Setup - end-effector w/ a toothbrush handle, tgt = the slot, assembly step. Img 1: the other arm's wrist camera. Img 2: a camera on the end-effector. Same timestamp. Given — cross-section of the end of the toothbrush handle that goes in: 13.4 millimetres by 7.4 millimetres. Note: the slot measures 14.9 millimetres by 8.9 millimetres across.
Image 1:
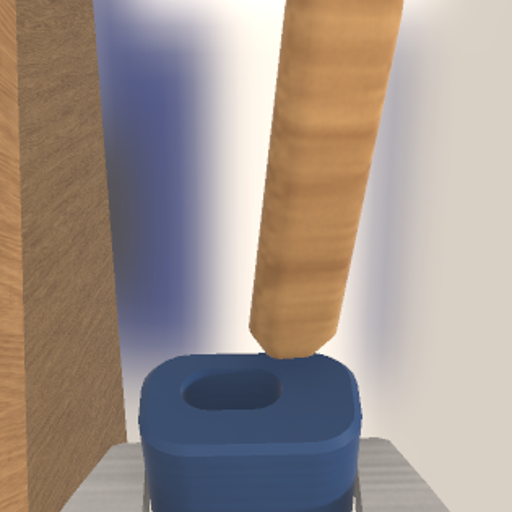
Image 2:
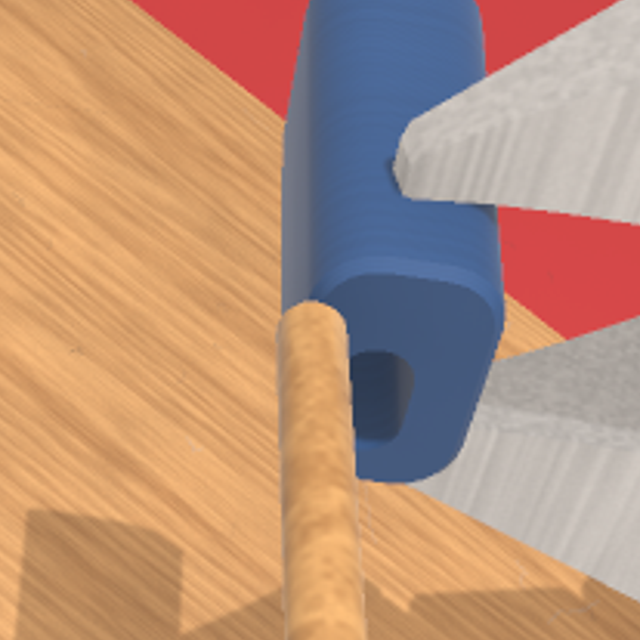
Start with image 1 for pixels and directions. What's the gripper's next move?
Swing the toothbrush handle's tail end 6° left, pivoting on its leading end. Roll it 12° clockwise, as seen from its tail end. Move the toothbrush handle 9 mm left and 8 mm toward the camera. Then push it straight in.
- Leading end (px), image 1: (289, 348)
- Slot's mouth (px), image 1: (231, 388)
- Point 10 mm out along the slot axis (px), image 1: (229, 334)
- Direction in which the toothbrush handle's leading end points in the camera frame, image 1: [-0.11, 0.66, 0.75]
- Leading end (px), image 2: (311, 334)
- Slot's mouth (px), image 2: (369, 401)
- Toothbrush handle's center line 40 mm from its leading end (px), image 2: (323, 602)
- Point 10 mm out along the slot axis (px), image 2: (371, 468)
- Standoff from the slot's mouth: 1 mm
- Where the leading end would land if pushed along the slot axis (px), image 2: (311, 330)
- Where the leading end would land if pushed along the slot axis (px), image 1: (289, 351)
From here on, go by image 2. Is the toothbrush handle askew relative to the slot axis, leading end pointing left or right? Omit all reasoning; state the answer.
Left
